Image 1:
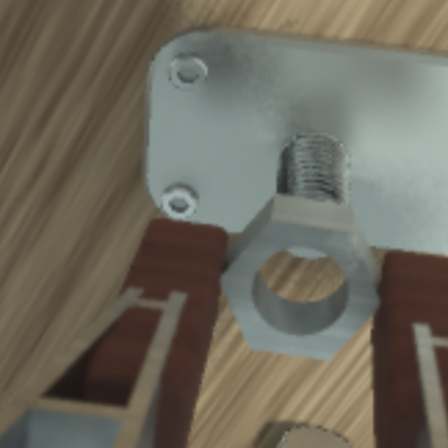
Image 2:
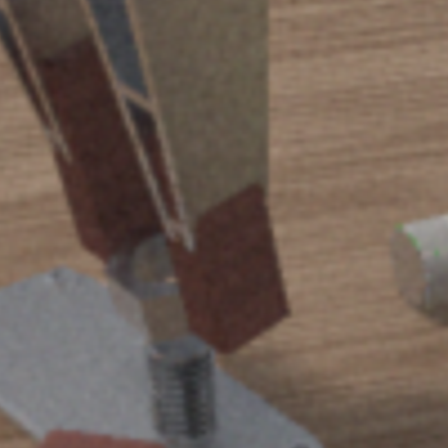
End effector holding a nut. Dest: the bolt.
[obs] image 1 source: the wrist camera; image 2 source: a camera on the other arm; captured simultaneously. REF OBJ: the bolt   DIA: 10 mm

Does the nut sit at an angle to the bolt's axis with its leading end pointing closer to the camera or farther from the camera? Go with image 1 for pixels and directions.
Farther
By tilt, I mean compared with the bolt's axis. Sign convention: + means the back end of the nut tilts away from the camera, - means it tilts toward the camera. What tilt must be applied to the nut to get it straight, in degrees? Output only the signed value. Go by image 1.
+12
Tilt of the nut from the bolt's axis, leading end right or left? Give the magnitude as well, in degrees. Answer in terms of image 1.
1° right
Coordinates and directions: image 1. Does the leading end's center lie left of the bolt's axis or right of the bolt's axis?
Left
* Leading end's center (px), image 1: [303, 260]
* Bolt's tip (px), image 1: [311, 228]
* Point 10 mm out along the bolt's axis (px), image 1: [309, 277]
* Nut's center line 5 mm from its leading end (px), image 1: [301, 278]
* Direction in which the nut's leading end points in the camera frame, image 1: [-0.01, -0.31, 0.95]
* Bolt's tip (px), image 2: [179, 338]
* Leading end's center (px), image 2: [180, 301]
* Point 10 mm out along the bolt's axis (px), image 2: [175, 280]
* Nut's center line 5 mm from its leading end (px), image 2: [173, 275]
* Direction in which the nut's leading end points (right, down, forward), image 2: [0.09, 0.73, 0.68]
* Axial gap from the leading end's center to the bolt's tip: 6.8 mm
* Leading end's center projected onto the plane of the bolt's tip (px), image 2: [182, 341]
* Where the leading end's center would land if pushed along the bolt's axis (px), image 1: [305, 228]
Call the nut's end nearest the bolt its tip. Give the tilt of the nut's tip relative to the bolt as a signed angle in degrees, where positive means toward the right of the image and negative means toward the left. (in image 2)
+9°
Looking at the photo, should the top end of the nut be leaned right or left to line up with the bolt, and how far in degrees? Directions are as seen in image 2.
Right, 9°
